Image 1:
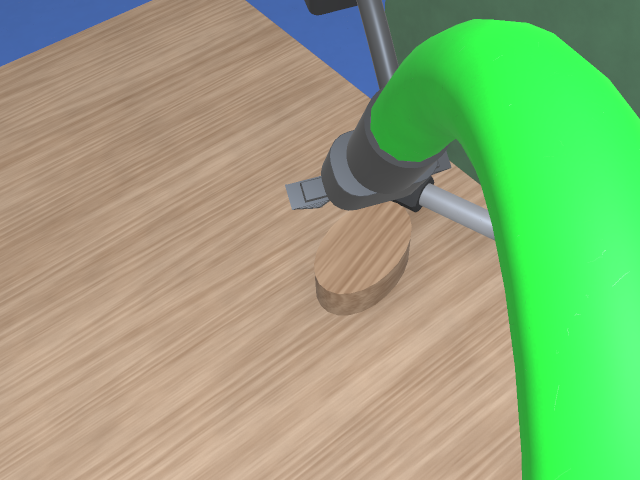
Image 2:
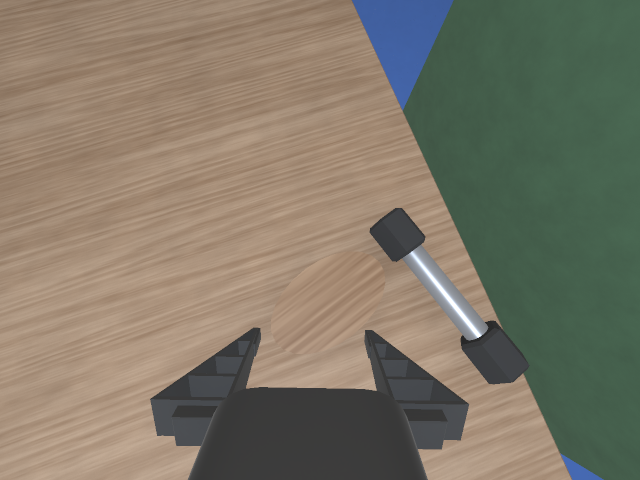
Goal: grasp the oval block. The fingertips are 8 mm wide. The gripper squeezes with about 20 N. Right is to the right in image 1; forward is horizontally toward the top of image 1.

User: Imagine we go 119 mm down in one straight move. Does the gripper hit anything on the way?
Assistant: Yes
